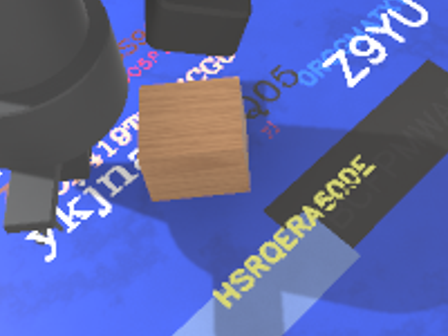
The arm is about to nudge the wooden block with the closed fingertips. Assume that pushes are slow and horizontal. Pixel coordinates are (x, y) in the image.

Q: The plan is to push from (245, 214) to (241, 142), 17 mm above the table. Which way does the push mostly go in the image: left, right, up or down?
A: up

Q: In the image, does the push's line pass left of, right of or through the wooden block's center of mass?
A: Right of it

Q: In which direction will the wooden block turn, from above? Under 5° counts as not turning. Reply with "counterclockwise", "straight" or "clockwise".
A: counterclockwise
